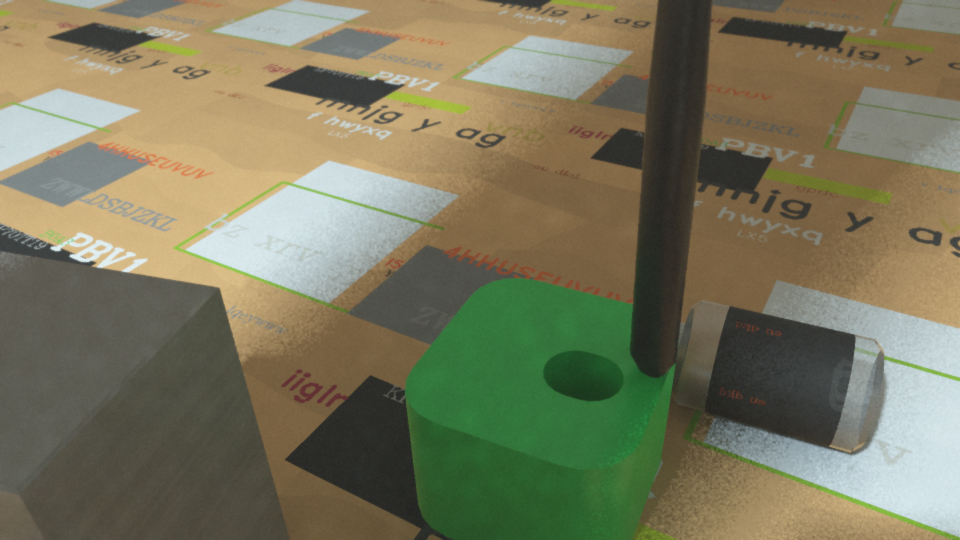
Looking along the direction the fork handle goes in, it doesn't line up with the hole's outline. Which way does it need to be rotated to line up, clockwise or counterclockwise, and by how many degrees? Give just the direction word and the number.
counterclockwise 22
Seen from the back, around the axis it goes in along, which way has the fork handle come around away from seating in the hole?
Clockwise
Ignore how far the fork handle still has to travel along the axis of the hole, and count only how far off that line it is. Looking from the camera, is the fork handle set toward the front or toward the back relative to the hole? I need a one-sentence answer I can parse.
It is set toward the back.
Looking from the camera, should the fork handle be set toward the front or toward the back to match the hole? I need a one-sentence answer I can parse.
It should be set toward the front.
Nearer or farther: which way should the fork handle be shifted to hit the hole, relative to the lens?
Nearer
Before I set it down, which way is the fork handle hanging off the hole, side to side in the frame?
Right
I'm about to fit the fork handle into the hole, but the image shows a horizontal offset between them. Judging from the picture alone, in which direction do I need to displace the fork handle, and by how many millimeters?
Left, 14.2 mm.
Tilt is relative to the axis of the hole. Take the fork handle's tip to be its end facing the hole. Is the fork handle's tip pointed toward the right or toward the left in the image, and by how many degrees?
Toward the right, 2°
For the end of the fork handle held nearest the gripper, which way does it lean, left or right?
left
